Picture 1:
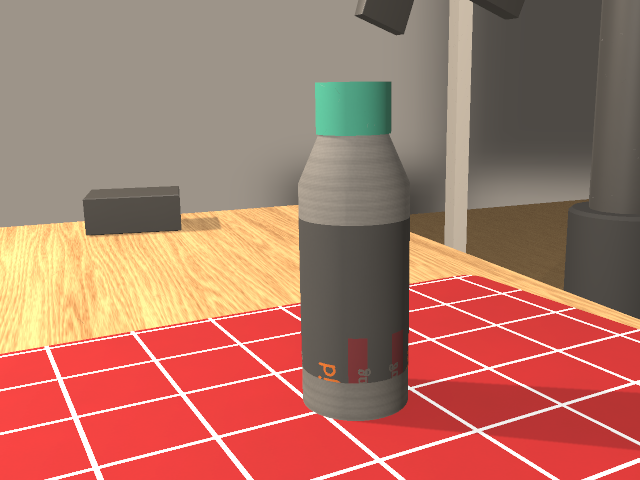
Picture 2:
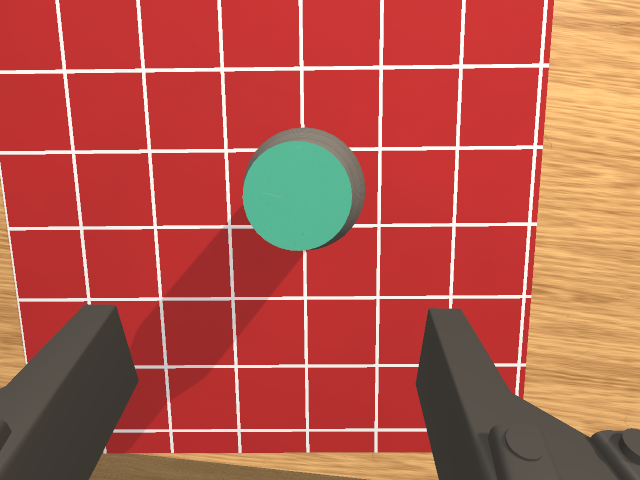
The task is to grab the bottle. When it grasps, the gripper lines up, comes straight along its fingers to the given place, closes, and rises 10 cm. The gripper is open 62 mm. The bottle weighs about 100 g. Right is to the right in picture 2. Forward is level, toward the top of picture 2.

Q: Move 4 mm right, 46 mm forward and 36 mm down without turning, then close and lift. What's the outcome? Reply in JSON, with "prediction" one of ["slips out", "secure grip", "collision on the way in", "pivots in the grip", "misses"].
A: {"prediction": "secure grip"}
